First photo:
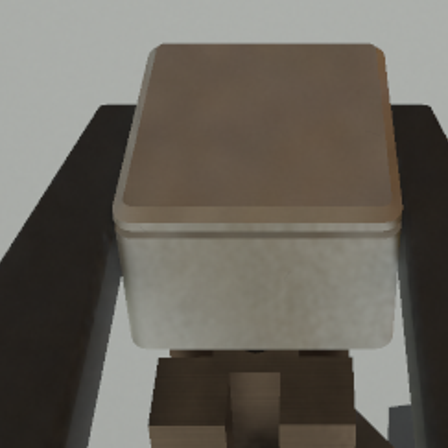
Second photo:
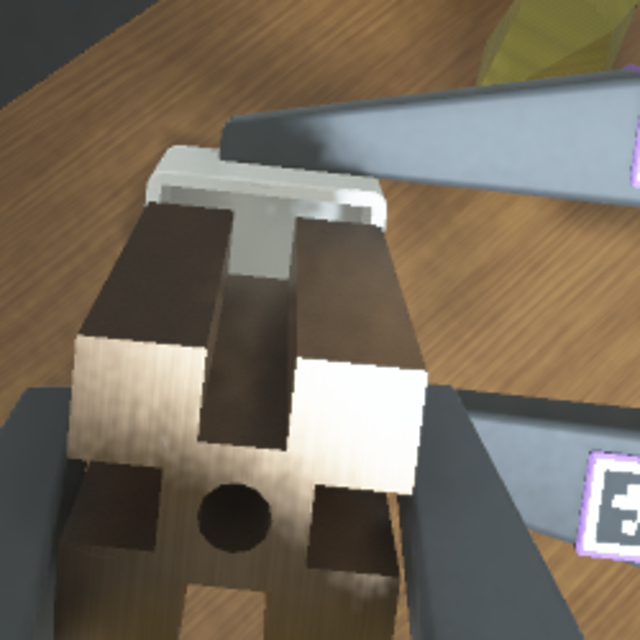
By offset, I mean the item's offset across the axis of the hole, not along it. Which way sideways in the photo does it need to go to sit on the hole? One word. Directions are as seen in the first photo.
right
